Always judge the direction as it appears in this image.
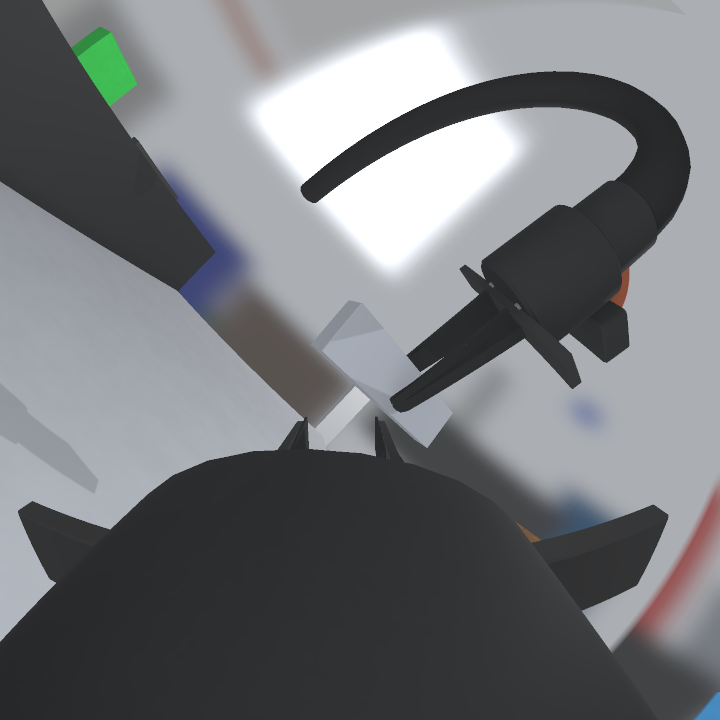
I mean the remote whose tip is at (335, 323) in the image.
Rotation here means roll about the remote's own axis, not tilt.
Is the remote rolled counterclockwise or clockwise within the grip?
counterclockwise

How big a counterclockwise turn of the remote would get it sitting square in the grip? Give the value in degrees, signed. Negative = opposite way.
-30
